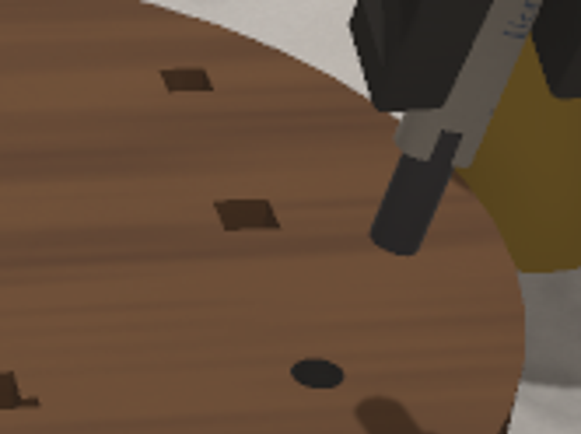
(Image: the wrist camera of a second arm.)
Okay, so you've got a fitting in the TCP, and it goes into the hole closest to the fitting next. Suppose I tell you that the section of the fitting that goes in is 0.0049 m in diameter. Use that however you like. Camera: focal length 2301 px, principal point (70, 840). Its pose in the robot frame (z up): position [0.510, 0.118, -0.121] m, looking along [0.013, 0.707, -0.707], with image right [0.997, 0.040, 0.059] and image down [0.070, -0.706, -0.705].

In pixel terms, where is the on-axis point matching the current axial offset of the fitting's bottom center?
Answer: (336, 255)
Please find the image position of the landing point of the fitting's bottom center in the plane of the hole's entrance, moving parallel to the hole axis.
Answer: (372, 359)
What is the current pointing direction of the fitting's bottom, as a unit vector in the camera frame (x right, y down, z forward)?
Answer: [-0.28, 0.71, 0.65]
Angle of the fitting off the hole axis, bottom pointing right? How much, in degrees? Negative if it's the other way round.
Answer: -12
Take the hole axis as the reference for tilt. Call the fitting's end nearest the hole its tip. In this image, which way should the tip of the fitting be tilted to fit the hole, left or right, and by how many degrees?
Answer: Right, 12 degrees
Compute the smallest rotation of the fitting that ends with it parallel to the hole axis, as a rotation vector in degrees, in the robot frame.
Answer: [3, -13, 0]
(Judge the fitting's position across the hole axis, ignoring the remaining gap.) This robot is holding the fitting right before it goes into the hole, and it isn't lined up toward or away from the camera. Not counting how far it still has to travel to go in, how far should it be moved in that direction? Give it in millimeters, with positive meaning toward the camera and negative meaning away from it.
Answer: +3.8 mm
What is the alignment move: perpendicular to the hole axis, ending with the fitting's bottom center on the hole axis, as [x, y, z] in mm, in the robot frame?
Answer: [-5.3, -3.1, 0.0]
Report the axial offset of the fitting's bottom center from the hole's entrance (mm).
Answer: 12.5 mm
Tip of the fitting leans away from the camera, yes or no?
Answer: No
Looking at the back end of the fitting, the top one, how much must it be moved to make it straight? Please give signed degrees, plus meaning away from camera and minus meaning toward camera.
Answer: -5°
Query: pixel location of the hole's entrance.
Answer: (317, 373)
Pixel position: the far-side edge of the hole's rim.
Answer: (320, 359)
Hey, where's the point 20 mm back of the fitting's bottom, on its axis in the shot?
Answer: (481, 36)
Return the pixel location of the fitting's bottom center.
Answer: (393, 242)
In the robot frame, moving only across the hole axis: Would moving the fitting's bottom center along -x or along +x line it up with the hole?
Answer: -x
